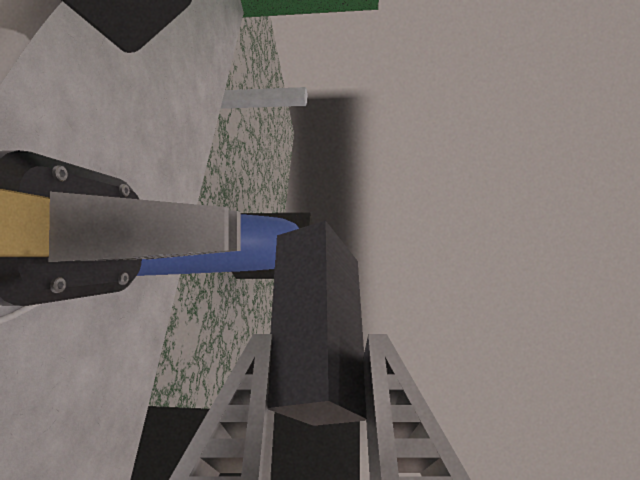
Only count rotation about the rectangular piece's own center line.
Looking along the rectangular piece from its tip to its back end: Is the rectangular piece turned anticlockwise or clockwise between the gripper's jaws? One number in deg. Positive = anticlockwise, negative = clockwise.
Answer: -26
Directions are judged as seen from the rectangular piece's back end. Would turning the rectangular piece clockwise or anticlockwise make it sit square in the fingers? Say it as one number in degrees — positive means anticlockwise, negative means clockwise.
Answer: -26
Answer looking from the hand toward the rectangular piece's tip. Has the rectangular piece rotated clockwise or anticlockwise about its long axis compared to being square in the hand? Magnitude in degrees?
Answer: Anticlockwise, 26 deg
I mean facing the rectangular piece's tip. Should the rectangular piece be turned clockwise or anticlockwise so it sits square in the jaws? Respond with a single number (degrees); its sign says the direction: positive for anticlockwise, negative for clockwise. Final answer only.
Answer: 26
